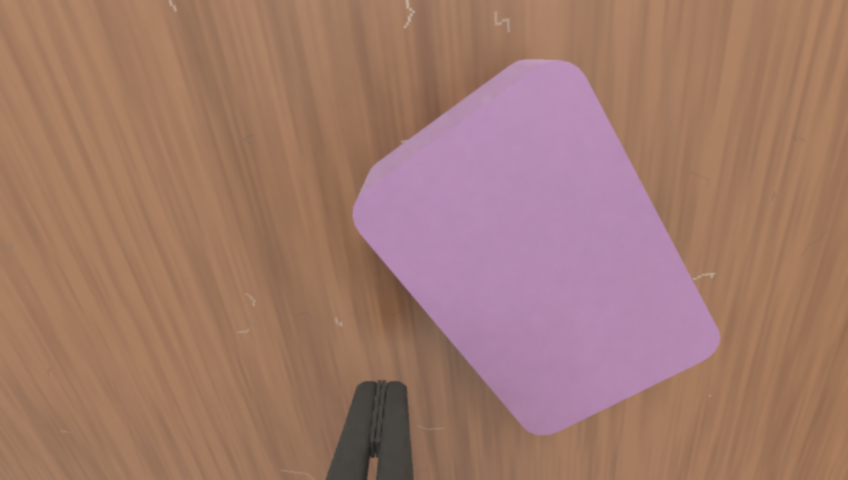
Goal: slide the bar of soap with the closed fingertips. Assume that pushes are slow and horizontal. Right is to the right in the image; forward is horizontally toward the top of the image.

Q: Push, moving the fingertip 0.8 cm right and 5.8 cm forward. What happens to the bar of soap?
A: It slides, and turns clockwise by about 25° (seen from above).
